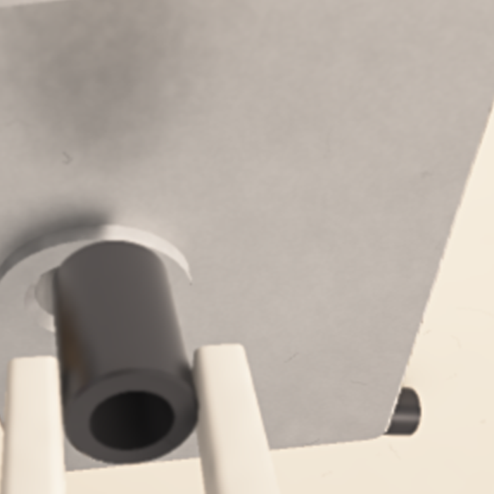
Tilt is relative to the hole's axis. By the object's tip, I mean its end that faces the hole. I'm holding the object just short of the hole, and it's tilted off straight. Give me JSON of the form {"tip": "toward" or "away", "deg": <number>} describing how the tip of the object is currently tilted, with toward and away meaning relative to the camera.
{"tip": "away", "deg": 17}
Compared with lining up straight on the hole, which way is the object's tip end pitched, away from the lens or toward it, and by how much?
Away from the lens, 17°
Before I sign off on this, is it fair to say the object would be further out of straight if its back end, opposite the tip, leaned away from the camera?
No
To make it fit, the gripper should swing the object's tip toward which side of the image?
Right
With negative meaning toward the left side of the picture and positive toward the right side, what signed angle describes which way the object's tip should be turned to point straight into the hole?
+2°
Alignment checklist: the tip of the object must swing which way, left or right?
right
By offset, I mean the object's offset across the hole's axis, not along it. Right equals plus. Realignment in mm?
-2.4 mm
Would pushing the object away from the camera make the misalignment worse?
No
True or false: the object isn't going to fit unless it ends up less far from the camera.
False
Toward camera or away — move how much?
20.1 mm away from the camera.
